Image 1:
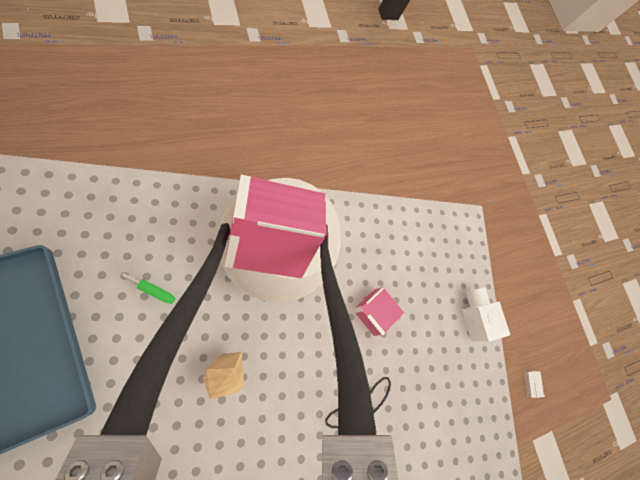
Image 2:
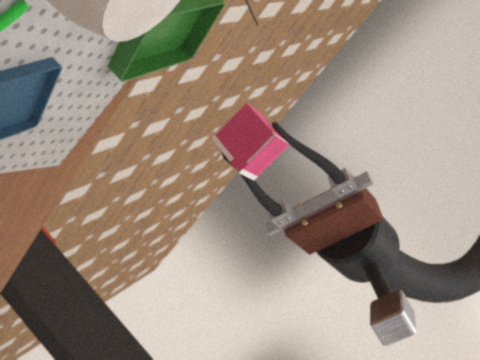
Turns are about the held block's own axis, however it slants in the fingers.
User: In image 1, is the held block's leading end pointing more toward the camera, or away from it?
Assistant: Away

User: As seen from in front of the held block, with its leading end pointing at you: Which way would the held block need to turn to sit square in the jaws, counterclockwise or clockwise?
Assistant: Clockwise

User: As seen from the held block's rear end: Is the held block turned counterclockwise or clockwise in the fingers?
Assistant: Clockwise

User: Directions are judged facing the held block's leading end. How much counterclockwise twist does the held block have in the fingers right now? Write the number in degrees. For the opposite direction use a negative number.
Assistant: 18
